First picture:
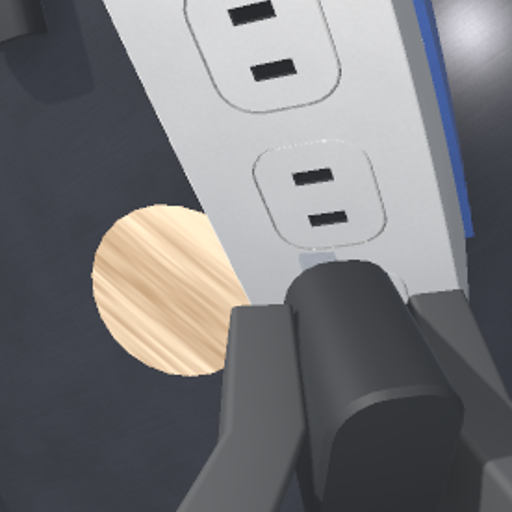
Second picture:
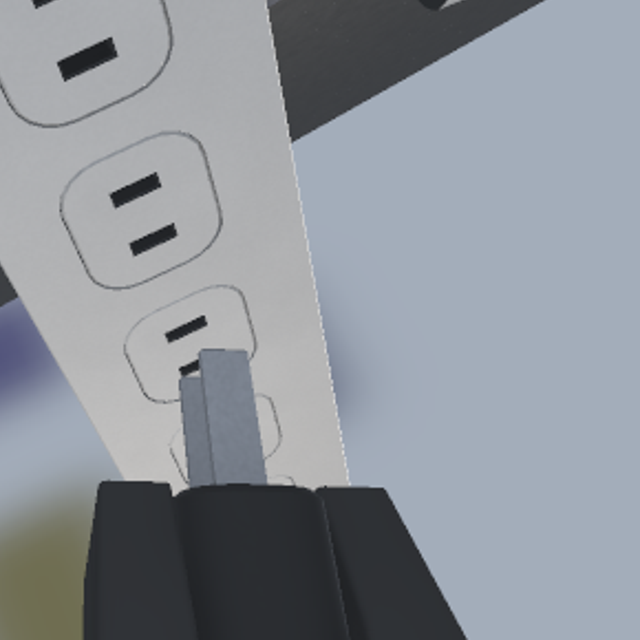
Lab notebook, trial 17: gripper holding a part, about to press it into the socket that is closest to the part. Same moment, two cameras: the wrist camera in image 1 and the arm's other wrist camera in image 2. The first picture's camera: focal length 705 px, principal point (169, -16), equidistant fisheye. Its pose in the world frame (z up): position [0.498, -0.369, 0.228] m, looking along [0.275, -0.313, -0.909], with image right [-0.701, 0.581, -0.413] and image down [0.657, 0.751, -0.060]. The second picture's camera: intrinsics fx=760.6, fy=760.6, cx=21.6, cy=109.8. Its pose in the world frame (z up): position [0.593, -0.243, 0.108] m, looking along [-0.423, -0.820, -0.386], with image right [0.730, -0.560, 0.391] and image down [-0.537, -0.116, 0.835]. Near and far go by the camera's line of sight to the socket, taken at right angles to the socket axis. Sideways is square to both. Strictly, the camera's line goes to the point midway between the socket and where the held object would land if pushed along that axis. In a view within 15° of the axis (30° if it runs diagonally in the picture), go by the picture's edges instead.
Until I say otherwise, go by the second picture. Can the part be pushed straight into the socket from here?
Not yet. Tilt the part's tail end 23° to the right and 13° toward the viewer, pivoting on its tip. Twist it 20° anticlockwise, as seen from its tail end. Move the part 2.7 mm to the right and 2.9 mm toward the viewer. Then slide it straight in.
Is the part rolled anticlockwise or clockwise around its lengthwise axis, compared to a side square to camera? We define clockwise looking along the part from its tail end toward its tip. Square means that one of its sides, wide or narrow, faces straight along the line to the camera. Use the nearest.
clockwise
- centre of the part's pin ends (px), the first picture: (313, 285)
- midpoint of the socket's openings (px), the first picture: (320, 198)
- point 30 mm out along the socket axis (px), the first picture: (303, 308)
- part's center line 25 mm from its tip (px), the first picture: (343, 364)
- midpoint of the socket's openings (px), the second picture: (144, 215)
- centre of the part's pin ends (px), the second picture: (210, 364)
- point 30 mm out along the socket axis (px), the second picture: (230, 359)
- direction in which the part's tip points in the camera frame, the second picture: [0.02, -0.82, 0.58]
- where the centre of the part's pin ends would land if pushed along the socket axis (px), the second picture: (136, 234)
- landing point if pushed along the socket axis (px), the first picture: (327, 186)
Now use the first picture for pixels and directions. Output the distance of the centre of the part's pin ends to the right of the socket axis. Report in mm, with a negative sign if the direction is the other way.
1.1
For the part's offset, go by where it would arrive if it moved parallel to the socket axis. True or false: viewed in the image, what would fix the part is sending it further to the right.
False
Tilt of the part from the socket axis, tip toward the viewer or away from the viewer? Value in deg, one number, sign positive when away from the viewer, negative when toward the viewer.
22
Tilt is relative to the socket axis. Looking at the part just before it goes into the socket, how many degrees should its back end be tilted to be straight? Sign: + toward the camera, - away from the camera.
-22°
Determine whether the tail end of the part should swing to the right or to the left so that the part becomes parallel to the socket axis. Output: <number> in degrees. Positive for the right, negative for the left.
-15
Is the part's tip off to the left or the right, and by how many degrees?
The left, 15°
